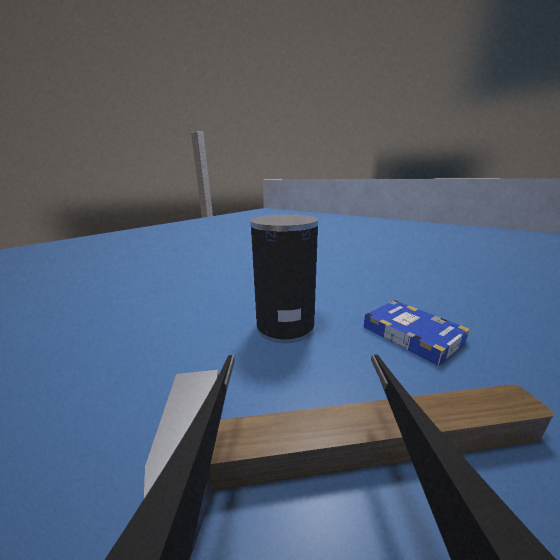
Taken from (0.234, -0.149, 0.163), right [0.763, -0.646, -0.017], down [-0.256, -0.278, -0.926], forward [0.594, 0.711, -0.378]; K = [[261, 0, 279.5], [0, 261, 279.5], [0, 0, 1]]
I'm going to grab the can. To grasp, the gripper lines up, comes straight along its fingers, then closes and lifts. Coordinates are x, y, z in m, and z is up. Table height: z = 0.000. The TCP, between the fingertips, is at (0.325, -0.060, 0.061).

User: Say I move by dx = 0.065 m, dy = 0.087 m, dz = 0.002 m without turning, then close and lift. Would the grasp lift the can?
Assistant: No
